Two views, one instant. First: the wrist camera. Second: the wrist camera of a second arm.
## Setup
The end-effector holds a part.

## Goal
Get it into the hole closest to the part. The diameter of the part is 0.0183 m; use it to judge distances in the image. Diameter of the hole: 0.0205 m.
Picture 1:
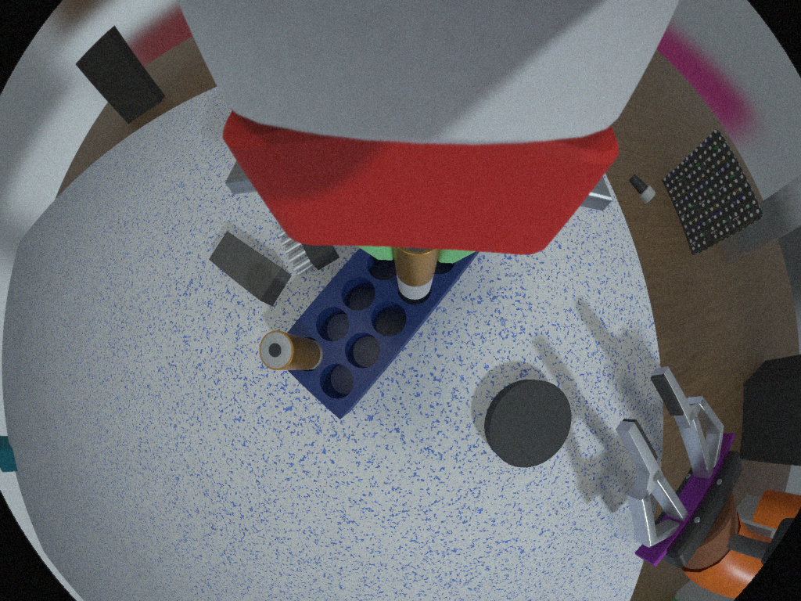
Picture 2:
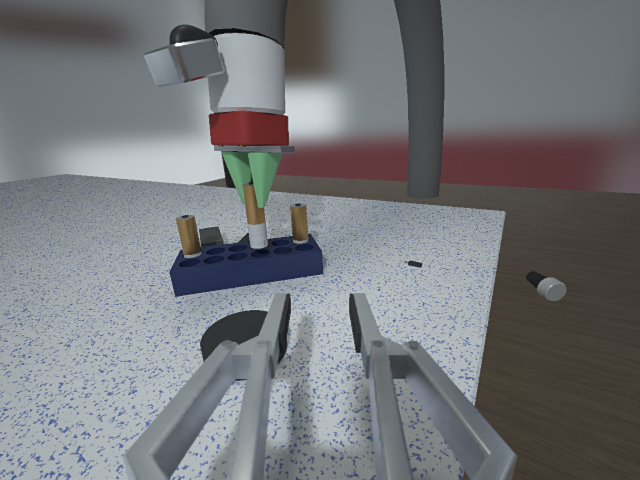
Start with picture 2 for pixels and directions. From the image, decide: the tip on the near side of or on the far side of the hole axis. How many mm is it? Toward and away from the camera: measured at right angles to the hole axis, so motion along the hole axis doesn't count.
0 mm

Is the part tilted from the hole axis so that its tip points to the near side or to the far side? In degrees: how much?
0 deg

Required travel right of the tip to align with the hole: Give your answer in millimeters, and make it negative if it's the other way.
0
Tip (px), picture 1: (414, 283)
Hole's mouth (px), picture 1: (414, 287)
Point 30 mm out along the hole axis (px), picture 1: (415, 271)
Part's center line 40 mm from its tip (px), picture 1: (415, 257)
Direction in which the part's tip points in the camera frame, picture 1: [0.02, 0.25, 0.97]
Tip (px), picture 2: (259, 245)
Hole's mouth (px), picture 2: (260, 253)
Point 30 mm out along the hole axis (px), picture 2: (257, 226)
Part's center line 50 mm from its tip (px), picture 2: (253, 198)
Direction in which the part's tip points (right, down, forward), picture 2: [0.05, 0.94, 0.35]
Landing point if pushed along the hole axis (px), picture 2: (260, 253)
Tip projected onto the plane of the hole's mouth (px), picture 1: (414, 287)
